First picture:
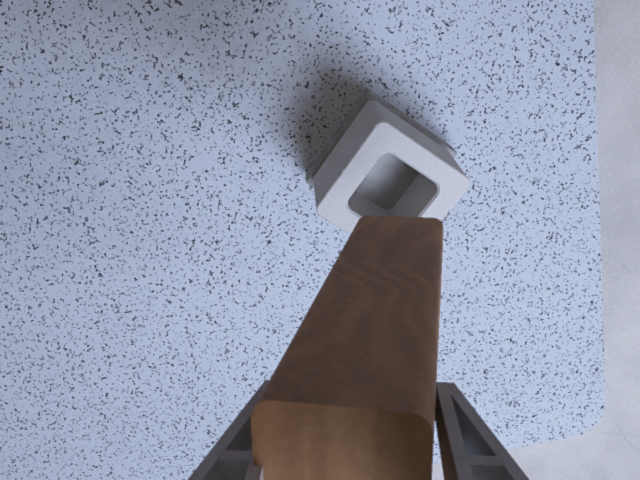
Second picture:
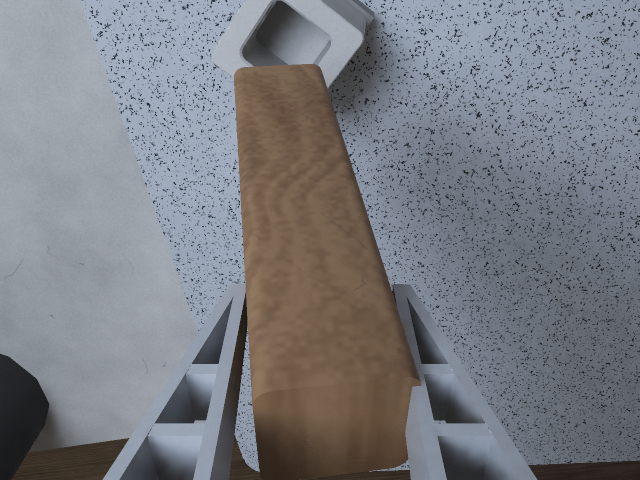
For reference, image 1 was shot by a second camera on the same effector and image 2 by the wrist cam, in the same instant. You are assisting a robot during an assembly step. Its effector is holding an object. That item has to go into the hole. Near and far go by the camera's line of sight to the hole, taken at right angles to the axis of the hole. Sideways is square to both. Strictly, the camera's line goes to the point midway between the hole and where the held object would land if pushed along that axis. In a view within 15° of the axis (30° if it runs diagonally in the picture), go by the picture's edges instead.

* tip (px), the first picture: (399, 257)
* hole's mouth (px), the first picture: (392, 196)
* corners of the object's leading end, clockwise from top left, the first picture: (356, 215), (444, 217), (440, 300), (356, 295)
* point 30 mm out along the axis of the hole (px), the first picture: (408, 234)
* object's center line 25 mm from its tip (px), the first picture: (390, 291)
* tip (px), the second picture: (279, 106)
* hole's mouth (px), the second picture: (285, 48)
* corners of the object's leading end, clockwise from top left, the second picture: (232, 67), (322, 63), (321, 140), (239, 146)
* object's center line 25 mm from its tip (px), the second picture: (288, 158)
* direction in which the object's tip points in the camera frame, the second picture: [-0.13, -0.63, 0.76]
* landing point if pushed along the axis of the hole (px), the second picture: (303, 56)
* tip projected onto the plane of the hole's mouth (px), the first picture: (375, 190)

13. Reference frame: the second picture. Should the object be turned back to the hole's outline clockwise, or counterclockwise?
clockwise

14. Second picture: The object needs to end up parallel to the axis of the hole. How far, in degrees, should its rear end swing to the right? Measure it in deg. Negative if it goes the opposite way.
-16

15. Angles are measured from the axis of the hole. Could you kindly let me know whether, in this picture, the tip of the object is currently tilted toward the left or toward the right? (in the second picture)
The tip is tilted toward the left.

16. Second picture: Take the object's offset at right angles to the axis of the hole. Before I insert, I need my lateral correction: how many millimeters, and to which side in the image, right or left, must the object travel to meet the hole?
6.0 mm, left

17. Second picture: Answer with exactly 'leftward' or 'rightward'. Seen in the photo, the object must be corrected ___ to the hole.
leftward

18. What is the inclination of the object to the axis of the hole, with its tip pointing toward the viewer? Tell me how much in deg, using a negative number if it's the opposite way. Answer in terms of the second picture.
1

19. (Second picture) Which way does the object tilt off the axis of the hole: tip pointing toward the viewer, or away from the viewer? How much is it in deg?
1 degree toward

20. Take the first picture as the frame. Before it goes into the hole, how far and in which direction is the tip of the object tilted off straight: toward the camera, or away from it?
13° away from the camera

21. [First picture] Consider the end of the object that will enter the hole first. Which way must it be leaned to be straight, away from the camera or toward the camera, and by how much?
Toward the camera, 13°

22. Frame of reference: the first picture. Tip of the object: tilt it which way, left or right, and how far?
9° to the left

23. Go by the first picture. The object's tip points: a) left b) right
b
